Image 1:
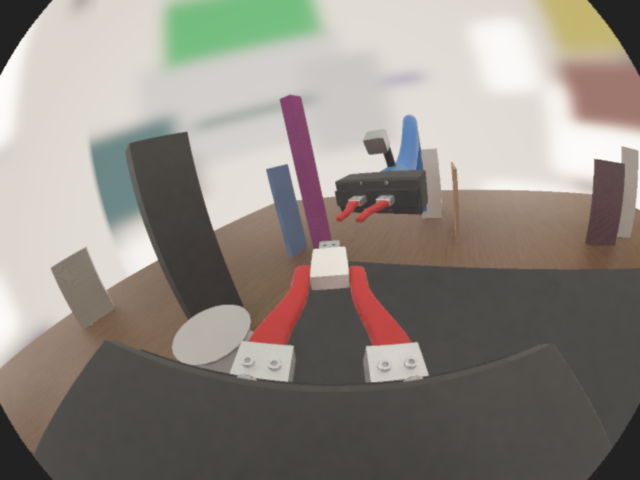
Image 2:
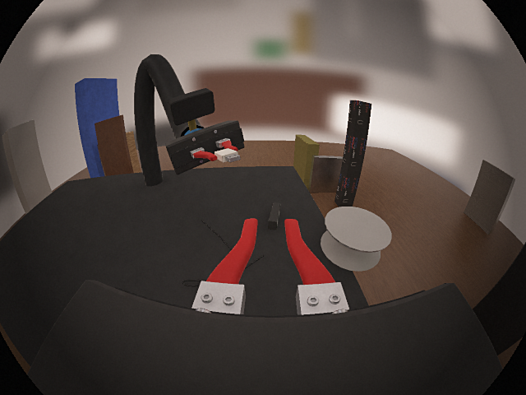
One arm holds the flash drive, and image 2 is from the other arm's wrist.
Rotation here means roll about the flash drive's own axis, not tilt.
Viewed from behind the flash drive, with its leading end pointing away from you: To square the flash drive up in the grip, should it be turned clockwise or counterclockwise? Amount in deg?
6° clockwise
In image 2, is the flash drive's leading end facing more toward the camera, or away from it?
Toward
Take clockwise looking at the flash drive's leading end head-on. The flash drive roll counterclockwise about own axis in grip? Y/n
No
